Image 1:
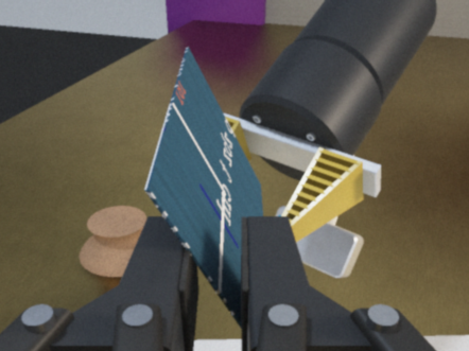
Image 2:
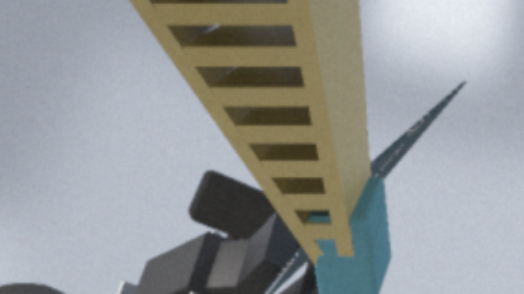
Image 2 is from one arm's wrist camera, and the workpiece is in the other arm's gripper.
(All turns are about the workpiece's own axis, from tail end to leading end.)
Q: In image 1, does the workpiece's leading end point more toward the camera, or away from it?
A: Away
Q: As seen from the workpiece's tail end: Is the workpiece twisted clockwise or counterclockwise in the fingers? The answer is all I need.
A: Counterclockwise
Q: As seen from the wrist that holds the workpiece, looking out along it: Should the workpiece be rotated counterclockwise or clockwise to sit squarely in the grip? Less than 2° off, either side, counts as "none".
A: Clockwise
